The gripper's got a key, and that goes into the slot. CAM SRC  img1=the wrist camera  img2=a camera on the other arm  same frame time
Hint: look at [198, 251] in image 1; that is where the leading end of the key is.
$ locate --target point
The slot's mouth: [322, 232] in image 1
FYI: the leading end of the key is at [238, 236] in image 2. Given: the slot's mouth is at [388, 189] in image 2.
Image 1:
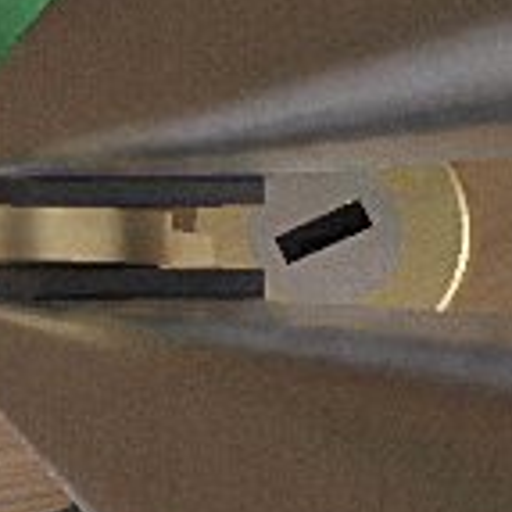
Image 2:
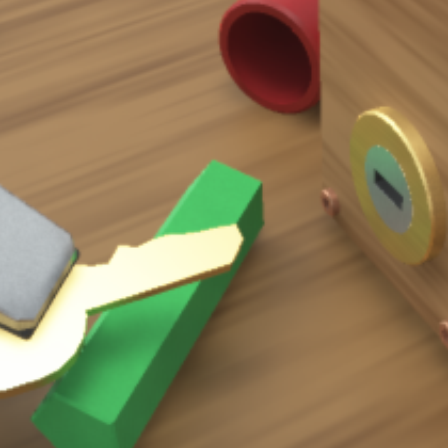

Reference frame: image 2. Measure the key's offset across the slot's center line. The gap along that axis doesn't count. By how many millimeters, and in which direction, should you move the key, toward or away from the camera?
1.6 mm away from the camera

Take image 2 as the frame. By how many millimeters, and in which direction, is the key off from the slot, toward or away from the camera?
1.6 mm toward the camera
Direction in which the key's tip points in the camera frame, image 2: [0.91, -0.27, 0.31]
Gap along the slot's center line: 26.3 mm
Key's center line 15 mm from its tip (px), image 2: [143, 266]
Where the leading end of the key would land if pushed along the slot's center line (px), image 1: [322, 249]
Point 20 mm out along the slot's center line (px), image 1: [231, 232]
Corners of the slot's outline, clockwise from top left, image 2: [374, 167], [403, 196], [402, 211], [374, 182]

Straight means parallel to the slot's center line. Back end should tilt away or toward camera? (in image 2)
toward

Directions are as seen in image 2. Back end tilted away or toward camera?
away
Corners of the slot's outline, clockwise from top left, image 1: [273, 237], [359, 198], [373, 226], [287, 265]
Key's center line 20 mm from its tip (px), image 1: [93, 244]
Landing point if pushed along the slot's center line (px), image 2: [391, 184]
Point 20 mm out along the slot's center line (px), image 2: [274, 228]

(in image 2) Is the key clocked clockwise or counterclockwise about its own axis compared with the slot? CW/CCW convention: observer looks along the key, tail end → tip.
Clockwise
